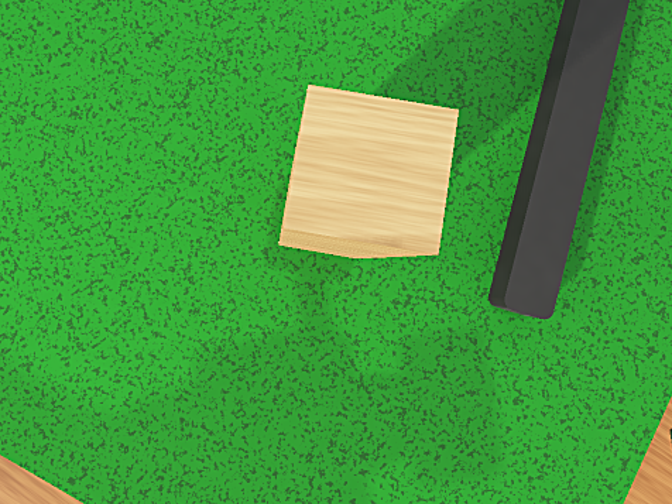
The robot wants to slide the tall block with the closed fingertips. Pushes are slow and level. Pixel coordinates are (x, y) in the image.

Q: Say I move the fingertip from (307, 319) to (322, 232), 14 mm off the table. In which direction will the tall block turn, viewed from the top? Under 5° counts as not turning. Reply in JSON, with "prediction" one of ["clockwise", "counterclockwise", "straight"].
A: {"prediction": "straight"}
